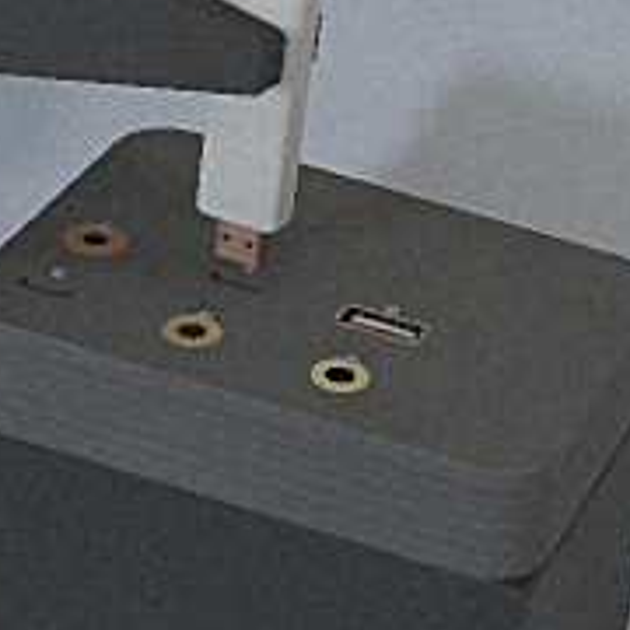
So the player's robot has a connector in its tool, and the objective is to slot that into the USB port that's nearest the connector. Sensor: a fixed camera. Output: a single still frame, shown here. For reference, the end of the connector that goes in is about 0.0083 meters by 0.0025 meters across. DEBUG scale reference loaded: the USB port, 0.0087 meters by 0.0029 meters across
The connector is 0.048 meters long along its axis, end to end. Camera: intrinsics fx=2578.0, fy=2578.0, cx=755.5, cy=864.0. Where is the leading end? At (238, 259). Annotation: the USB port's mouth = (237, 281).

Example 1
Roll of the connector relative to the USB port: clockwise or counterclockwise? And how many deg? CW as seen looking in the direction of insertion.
Unclear from this view: somewhere between 17 deg clockwise and 12 deg counterclockwise. I'd look again from closer, or from another side.
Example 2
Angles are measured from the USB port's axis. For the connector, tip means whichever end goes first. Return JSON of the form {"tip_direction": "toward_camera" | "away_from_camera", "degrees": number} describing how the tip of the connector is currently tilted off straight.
{"tip_direction": "toward_camera", "degrees": 9}
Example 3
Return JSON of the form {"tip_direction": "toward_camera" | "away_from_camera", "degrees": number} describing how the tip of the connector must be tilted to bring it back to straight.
{"tip_direction": "away_from_camera", "degrees": 9}
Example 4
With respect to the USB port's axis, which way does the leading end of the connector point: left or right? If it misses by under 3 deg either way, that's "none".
left
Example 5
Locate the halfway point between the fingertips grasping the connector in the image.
(294, 53)
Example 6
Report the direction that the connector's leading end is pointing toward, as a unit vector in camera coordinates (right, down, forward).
[-0.23, 0.81, 0.54]
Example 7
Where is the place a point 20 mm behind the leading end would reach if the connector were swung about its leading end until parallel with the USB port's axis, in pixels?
(240, 138)
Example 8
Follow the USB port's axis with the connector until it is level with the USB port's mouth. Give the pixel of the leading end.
(237, 281)
